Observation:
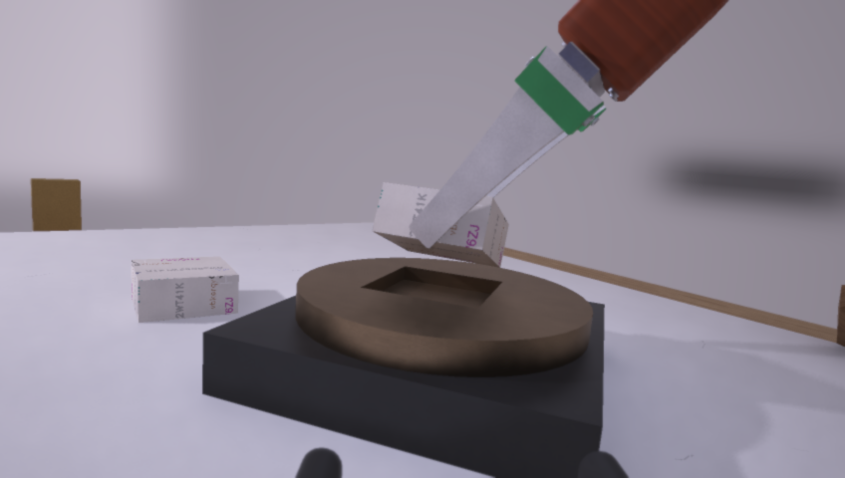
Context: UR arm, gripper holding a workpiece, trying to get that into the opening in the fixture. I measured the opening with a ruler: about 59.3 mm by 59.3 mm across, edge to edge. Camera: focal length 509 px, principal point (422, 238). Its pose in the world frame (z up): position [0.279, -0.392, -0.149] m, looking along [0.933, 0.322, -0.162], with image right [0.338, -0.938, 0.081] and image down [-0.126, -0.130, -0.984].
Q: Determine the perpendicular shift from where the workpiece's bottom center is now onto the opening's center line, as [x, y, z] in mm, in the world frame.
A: [-2.7, -0.3, 0.0]
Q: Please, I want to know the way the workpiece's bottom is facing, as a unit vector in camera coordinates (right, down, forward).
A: [-0.21, 0.97, -0.14]
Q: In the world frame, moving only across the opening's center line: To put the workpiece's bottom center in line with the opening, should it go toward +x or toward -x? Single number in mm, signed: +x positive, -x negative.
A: -2.7
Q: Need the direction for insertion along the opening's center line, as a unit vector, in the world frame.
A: [0.00, 0.00, -1.00]
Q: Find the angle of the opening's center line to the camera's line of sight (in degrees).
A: 76
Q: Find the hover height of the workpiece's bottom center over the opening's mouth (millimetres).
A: 17.6
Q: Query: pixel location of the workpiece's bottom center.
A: (440, 250)
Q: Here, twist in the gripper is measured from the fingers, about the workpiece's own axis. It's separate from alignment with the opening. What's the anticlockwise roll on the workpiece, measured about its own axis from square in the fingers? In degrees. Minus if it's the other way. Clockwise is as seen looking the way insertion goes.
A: -1
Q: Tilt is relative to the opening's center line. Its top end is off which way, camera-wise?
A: Away from the camera.
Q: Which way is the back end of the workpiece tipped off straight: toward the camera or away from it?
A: The back end is tipped away from the camera.
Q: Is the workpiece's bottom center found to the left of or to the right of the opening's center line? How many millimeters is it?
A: 0.5 mm right
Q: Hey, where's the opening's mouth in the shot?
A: (436, 284)
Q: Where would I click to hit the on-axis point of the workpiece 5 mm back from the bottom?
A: (442, 241)
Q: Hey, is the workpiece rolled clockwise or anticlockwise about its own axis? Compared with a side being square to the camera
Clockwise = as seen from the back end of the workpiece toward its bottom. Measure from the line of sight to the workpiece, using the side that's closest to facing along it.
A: clockwise
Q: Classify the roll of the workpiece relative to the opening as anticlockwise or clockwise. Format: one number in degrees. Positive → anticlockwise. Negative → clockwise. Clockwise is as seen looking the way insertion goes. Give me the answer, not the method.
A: 0
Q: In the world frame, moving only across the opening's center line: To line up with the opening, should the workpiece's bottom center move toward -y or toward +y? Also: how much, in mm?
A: 0.3 mm -y
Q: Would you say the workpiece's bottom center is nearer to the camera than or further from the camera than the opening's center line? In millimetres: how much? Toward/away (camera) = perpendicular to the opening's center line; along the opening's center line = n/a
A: 2.6 mm further
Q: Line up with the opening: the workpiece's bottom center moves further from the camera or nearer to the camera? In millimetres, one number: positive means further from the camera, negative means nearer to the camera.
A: -2.6
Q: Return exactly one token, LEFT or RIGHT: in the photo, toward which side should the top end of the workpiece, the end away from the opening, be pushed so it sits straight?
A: LEFT
